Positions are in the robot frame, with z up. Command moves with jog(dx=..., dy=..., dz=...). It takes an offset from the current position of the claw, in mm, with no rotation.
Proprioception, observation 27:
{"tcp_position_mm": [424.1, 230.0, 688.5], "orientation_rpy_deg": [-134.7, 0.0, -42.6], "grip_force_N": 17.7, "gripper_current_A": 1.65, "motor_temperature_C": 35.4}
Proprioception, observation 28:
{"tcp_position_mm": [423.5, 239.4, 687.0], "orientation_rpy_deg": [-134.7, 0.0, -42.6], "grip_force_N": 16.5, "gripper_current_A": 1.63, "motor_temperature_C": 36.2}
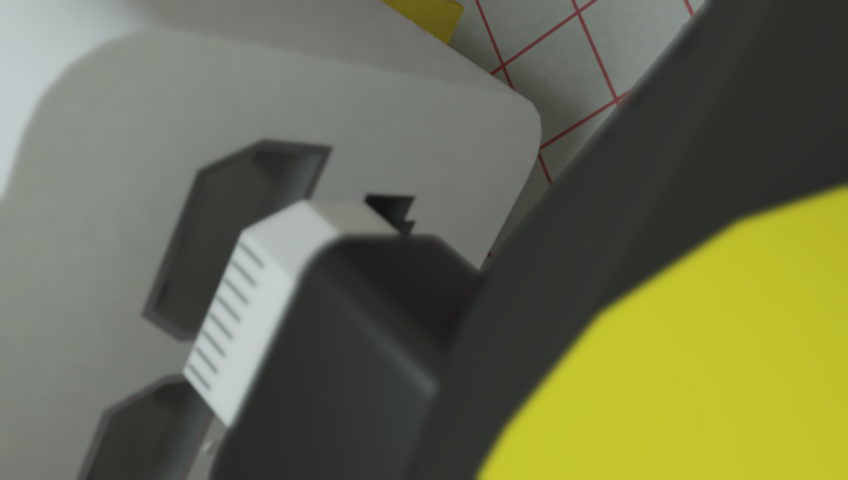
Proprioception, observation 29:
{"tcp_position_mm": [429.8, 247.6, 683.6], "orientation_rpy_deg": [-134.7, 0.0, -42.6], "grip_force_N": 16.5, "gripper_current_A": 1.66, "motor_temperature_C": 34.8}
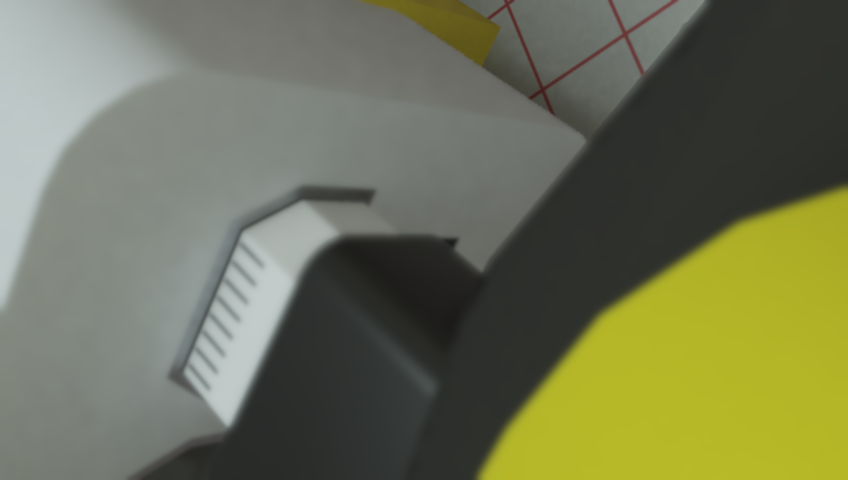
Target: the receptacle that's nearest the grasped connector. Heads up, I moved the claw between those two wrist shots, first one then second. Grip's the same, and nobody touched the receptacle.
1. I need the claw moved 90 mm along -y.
jog(dx=0.0, dy=-90.0, dz=0.0)
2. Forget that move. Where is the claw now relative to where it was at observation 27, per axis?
[5.7, 17.6, -4.9]
